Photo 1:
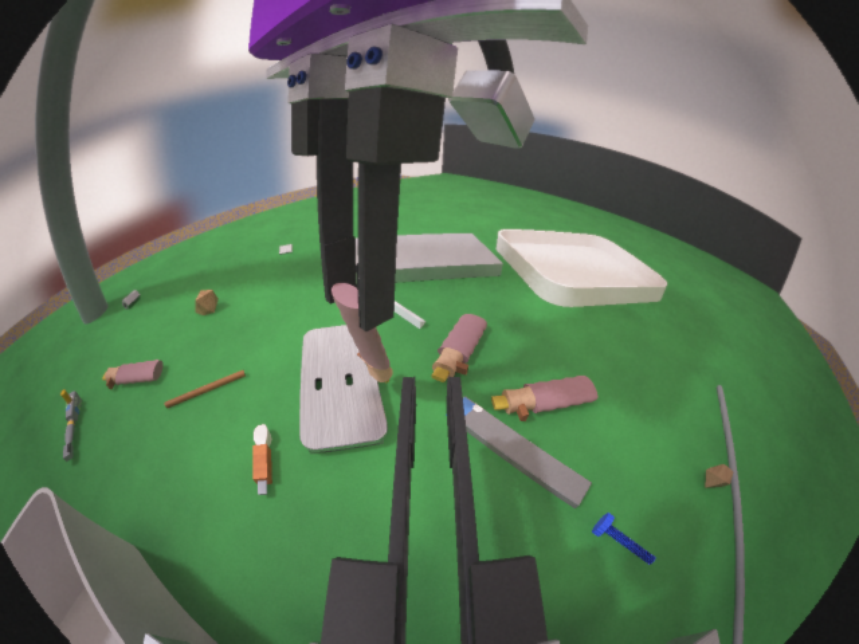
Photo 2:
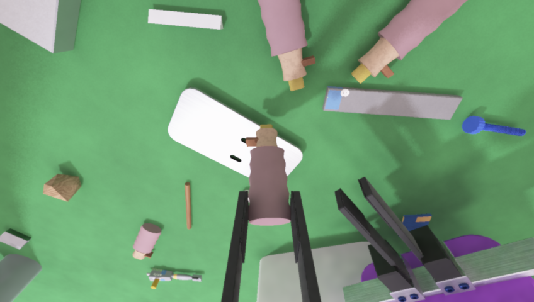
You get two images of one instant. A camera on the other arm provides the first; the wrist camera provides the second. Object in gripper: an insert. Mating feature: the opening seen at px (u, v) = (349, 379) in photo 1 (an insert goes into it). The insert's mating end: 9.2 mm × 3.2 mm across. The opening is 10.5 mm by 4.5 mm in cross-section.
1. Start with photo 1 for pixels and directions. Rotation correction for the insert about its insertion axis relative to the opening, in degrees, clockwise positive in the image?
+31.9

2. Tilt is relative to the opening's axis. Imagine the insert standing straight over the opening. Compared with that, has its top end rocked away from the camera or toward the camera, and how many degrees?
Toward the camera, 12.8 degrees.

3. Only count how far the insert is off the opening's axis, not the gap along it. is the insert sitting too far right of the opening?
yes

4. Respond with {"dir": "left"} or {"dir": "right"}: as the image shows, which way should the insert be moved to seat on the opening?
{"dir": "left"}
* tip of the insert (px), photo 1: (383, 377)
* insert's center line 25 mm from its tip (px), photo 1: (373, 354)
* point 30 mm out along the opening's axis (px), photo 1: (341, 340)
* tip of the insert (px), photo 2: (266, 126)
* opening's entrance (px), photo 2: (247, 141)
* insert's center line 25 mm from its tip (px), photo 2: (267, 153)
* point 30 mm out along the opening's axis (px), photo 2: (240, 165)
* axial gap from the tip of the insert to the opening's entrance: 1.9 mm
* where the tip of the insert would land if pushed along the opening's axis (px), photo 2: (266, 124)
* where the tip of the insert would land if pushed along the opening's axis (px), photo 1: (383, 380)

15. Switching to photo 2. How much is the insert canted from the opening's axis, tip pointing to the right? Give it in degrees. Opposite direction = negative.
-7.5

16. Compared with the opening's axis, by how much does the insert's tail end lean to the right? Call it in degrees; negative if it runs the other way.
7.5

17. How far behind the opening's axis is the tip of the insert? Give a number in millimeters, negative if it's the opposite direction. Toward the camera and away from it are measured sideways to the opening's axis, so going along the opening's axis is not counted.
-17.1

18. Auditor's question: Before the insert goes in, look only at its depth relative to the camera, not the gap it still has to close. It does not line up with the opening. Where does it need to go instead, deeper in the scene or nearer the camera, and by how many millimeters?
Deeper in the scene, 17.1 mm
